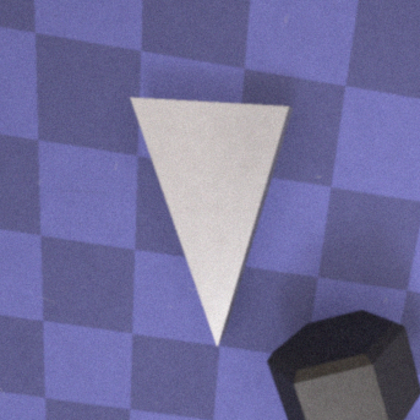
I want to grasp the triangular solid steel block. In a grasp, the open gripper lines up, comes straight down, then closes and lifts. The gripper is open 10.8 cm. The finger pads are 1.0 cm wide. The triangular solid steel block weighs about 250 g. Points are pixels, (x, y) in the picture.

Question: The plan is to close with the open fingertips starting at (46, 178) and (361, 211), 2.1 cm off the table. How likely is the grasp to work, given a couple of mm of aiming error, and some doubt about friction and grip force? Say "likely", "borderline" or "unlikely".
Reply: unlikely
